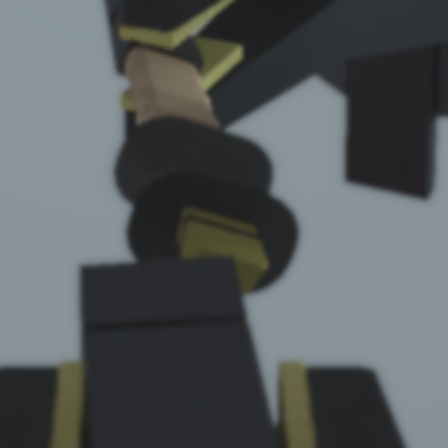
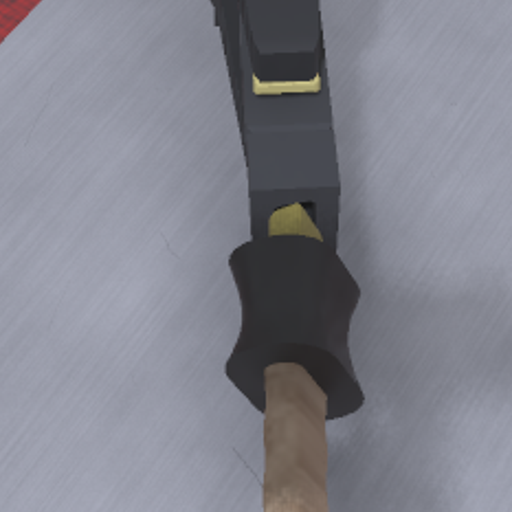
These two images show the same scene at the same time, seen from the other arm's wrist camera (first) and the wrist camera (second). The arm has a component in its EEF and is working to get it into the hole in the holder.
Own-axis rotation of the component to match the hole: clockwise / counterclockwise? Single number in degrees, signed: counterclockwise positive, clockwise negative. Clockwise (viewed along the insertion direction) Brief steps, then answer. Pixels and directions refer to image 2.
Across its leading end, its midline runs from (281, 225) to (310, 219)
Matched to the hole, that would run from (280, 222) to (311, 222)
So it's rolled about 22° counterclockwise
Final answer: -22
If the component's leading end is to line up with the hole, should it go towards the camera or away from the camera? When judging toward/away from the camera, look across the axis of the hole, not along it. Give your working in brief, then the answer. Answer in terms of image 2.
Image 2: leading end at (295, 222), hole at (295, 224)
Image 1: leading end at (226, 274), hole at (156, 307)
Let g be the gap along the axis, d the offset away from image 2's camera, and s the offset to the right in image 2
s ≈ 0.1 mm
In image 2 it looks -0.2 mm out along the axis: 0.82 g + 0.58 d = -0.2
In image 1 it looks 6.7 mm across the axis (right is positive): -0.98 d + 0.19 s = 6.7
Solving: g = 4.6 mm, d = -6.8 mm
Final answer: Away
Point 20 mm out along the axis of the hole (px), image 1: (137, 181)
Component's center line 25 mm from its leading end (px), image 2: (296, 444)
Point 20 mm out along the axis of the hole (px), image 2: (308, 384)
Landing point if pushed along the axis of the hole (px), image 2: (292, 187)
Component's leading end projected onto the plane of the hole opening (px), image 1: (233, 306)
